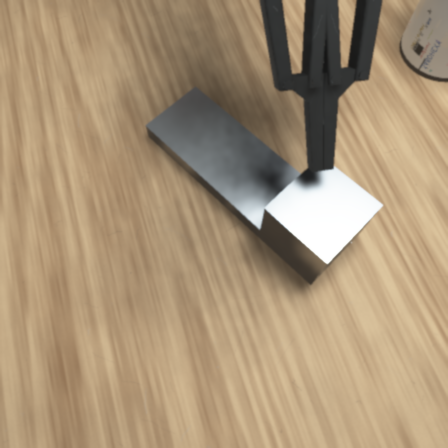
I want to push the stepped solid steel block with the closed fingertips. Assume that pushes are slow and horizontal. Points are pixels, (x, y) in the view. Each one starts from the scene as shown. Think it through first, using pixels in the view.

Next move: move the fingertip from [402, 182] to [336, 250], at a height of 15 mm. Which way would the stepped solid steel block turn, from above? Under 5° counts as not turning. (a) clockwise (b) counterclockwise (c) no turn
Center of mass: [274, 193]
Looking along the push, its line passes 57 mm left of the center of mass.
Pushing on the left turns it clockwise.
Answer: a

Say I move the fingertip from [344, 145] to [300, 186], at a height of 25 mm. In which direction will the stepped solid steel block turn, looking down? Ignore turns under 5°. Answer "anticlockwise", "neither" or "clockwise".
Center of mass: [274, 193]
Looking along the push, its line passes 11 mm left of the center of mass.
Pushing on the left turns it clockwise.
Answer: clockwise
